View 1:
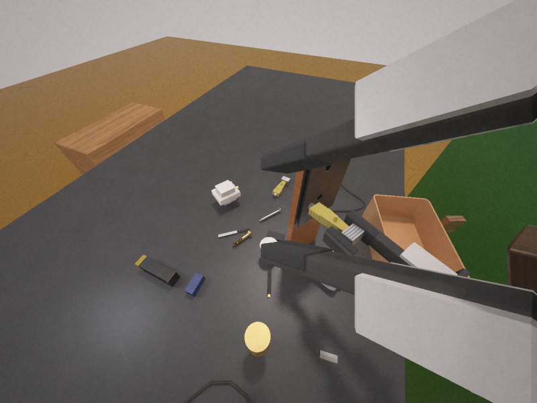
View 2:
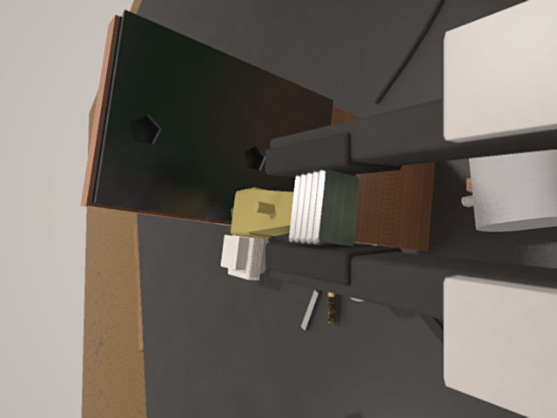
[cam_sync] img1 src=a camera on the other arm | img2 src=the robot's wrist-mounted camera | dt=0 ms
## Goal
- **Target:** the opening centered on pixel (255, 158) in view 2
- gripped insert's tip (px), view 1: (310, 205)
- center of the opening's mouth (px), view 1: (319, 197)
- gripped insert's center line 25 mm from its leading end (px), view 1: (325, 216)
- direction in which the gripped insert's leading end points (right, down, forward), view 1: [-0.60, -0.53, 0.60]
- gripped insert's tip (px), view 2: (239, 214)
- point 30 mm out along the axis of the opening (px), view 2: (294, 151)
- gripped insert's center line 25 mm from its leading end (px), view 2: (265, 213)
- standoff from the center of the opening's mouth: 8.8 mm
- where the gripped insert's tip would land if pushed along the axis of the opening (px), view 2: (229, 214)
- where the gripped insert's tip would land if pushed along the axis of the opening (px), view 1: (305, 201)
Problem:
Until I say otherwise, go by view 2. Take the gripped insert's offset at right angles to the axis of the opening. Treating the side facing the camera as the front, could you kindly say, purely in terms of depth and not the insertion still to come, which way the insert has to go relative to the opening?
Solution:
Toward the back
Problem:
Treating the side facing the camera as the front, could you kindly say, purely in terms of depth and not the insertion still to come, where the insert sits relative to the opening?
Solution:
In front of it
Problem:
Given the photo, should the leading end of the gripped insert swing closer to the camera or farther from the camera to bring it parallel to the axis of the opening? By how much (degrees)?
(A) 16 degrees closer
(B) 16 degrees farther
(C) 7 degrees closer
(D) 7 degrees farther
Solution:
C
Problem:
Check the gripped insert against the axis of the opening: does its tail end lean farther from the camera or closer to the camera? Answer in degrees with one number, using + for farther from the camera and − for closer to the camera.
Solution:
-7
